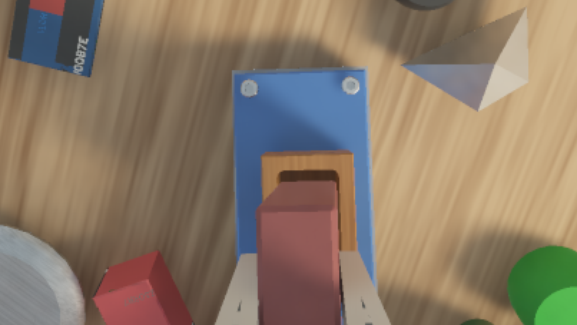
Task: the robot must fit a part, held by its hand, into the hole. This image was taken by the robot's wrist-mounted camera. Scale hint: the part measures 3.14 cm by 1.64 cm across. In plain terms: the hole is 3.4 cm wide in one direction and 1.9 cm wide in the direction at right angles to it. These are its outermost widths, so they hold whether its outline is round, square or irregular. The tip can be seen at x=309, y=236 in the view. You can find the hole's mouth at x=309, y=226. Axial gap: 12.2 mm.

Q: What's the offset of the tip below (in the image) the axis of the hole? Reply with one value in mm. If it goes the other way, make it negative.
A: 1.0
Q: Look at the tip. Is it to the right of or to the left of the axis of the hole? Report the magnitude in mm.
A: 0.0 mm
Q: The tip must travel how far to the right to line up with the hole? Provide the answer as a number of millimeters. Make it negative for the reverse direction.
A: 0.0
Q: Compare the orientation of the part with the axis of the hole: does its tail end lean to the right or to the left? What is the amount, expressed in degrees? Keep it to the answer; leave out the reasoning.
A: left, 2.4°
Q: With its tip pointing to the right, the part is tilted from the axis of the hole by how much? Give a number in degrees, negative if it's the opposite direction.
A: 2.4
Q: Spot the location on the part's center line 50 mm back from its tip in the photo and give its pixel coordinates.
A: x=300, y=275
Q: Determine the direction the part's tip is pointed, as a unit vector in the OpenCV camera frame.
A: [0.09, 0.09, 0.99]
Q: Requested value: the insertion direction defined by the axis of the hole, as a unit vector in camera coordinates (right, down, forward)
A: [0.05, 0.09, 0.99]
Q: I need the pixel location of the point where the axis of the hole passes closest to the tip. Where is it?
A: x=309, y=233
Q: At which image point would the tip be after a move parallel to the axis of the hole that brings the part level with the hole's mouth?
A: x=309, y=230
